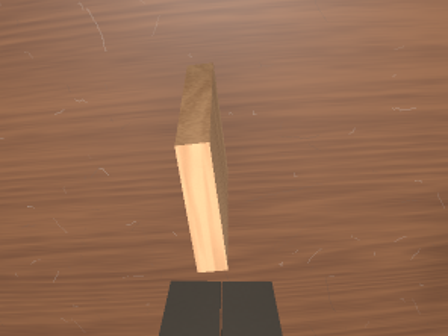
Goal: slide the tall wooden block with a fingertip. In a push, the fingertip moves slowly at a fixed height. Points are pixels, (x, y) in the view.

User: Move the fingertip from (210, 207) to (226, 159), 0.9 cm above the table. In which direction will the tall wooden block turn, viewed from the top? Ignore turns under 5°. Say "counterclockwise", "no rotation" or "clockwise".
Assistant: counterclockwise
